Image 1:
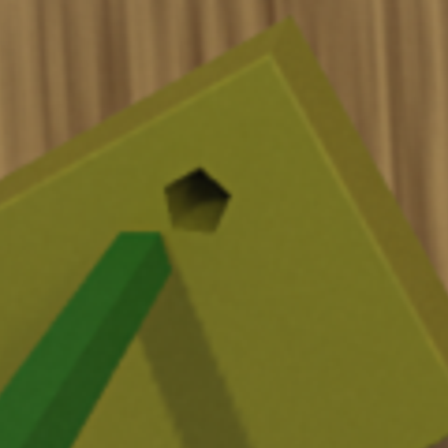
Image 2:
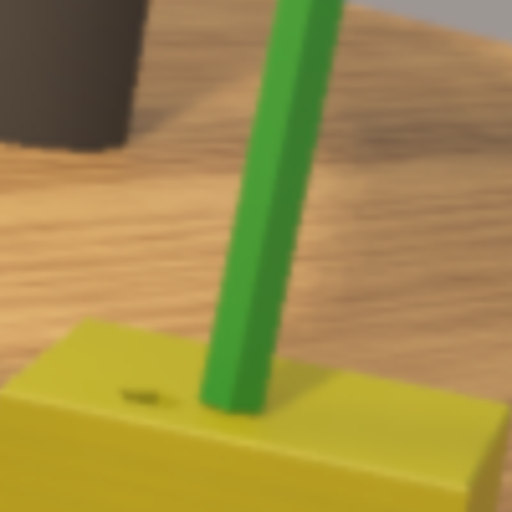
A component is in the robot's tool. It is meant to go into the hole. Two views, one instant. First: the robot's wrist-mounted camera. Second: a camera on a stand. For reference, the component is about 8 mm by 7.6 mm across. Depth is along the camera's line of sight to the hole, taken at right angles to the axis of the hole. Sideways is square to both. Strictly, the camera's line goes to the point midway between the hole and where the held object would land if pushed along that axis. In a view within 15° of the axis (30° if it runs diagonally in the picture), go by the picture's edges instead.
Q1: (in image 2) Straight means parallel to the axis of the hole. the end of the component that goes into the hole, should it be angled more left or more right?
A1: right

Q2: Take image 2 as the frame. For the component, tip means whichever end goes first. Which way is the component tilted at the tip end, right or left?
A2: Left
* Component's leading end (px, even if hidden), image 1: (141, 257)
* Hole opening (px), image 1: (196, 202)
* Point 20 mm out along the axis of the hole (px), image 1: (160, 269)
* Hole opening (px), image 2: (152, 399)
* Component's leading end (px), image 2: (230, 408)
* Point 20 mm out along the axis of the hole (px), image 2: (178, 233)
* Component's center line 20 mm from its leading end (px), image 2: (262, 243)
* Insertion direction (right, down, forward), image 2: [-0.16, 0.99, -0.03]
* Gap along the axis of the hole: 0.3 mm
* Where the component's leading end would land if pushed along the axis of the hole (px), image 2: (229, 410)
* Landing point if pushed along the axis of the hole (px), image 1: (141, 256)
